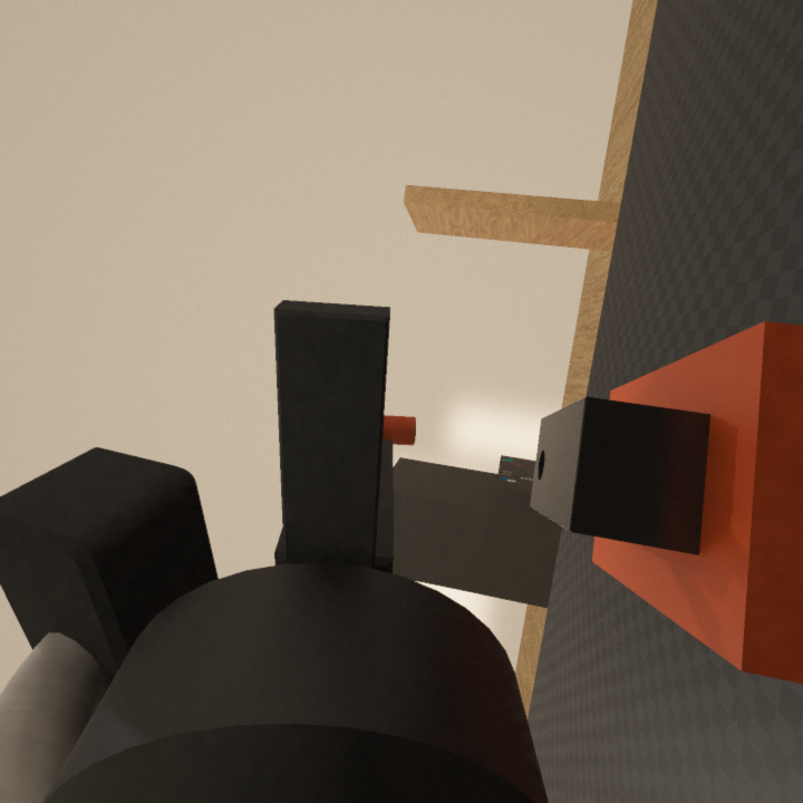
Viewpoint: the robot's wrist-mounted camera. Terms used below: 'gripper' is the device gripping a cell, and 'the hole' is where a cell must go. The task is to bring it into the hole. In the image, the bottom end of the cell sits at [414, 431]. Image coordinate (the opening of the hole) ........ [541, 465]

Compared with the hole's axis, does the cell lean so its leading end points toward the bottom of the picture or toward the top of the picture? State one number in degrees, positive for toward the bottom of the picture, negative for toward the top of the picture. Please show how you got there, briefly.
Leading end at [414, 431]
10 mm back along its center line: [387, 429]
If it were straight, that would be at [388, 426]
The difference has a component of 2.9 px toward the bottom of the picture
At about 2.74 px/mm, that's 2.9 / 2.74 = 1.1 mm
Its rear end leans asin(1.1 / 10) = 6° that way, so its leading end points toward the top of the picture
So: -6

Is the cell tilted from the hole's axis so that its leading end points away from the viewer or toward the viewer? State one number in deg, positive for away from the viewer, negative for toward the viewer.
10
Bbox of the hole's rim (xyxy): [537, 449, 544, 480]
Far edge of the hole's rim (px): [538, 464]
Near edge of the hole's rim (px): [544, 465]
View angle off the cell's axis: 85 degrees
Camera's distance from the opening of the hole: 17.2 cm
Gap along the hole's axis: 46.3 mm
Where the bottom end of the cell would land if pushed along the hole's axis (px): [544, 451]
